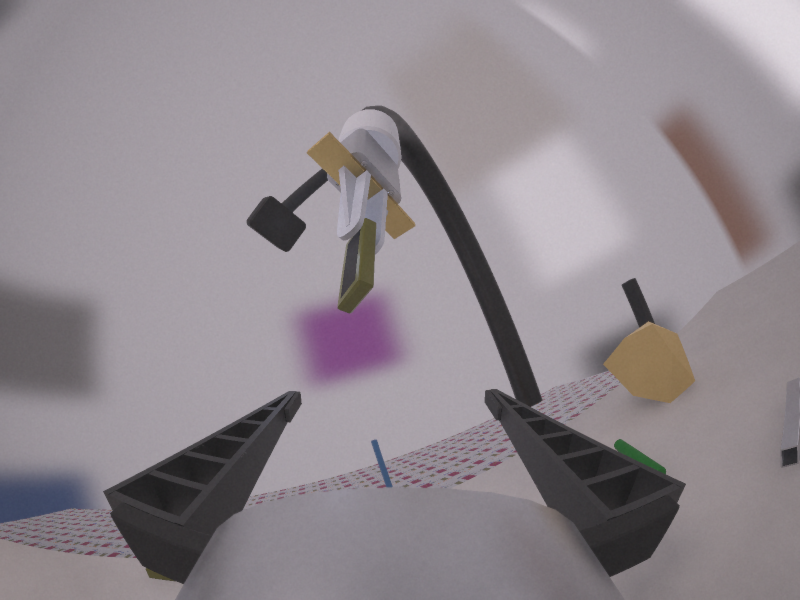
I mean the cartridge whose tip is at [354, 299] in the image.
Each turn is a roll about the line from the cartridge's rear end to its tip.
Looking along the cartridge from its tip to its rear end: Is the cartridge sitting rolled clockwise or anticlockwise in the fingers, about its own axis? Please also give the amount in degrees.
Anticlockwise, 20 deg
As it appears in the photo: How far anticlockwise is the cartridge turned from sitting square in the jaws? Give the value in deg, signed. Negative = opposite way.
20
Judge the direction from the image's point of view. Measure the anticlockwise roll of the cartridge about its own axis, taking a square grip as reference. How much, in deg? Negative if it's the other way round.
20
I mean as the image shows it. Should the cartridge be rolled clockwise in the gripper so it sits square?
Yes
